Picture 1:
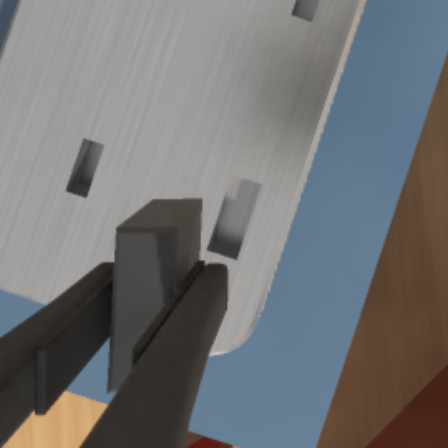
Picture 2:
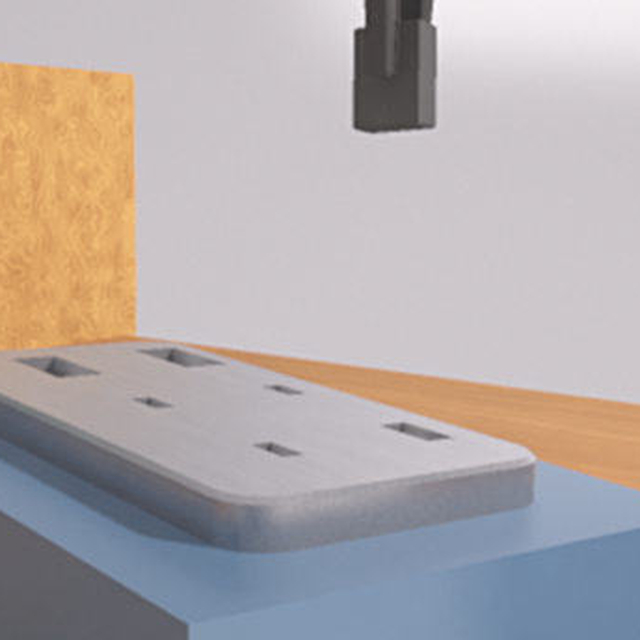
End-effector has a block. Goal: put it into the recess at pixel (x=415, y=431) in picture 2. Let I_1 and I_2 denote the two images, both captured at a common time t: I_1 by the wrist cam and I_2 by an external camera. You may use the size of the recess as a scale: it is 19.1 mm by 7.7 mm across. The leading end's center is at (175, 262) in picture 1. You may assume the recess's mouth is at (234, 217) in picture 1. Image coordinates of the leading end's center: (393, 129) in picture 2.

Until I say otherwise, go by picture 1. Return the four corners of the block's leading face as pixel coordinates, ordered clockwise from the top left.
(157, 202), (198, 201), (193, 323), (151, 324)
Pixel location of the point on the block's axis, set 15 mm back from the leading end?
(156, 290)
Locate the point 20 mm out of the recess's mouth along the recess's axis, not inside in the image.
(215, 243)
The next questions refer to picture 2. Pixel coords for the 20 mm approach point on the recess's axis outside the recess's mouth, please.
(419, 346)
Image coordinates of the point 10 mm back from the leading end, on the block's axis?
(394, 85)
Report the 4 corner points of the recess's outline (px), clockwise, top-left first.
(378, 425), (404, 422), (454, 437), (428, 441)
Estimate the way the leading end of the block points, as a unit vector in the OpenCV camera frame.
[-0.02, 1.00, 0.07]
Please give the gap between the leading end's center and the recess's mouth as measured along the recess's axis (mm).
68.3
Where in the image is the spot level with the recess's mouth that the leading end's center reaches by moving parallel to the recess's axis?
(384, 420)
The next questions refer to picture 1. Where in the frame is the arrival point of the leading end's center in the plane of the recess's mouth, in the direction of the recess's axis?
(256, 164)
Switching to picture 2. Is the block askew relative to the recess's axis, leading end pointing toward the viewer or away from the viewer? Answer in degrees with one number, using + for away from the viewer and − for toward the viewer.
-9
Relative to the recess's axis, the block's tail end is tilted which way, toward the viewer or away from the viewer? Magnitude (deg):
9° away
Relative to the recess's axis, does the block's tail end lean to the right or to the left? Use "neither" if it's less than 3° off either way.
neither
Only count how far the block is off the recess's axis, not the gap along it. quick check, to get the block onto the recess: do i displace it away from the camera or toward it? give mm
toward the camera, 11.4 mm
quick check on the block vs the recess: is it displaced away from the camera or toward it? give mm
away from the camera, 11.4 mm
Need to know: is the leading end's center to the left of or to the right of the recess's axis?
left
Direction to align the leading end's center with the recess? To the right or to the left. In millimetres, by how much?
7.4 mm right
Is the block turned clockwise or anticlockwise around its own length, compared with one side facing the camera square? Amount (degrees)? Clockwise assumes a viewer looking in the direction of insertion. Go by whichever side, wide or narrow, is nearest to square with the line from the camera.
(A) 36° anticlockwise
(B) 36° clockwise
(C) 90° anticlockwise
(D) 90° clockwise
B
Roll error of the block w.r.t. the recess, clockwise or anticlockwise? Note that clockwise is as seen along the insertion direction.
anticlockwise
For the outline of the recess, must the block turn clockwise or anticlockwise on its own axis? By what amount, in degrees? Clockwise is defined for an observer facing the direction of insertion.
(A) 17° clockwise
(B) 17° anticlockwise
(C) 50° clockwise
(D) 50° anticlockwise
A
